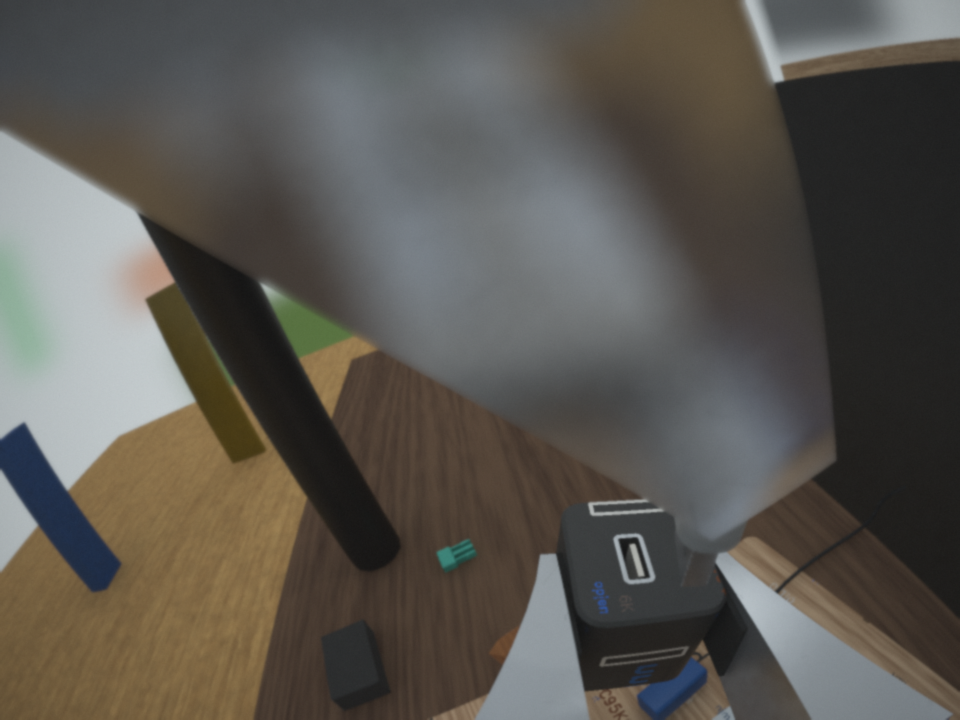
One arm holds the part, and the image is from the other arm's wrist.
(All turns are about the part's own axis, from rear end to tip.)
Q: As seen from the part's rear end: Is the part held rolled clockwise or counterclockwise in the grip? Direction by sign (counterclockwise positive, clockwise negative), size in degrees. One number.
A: -8.2

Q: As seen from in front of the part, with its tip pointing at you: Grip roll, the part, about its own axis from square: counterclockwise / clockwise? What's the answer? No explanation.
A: Counterclockwise
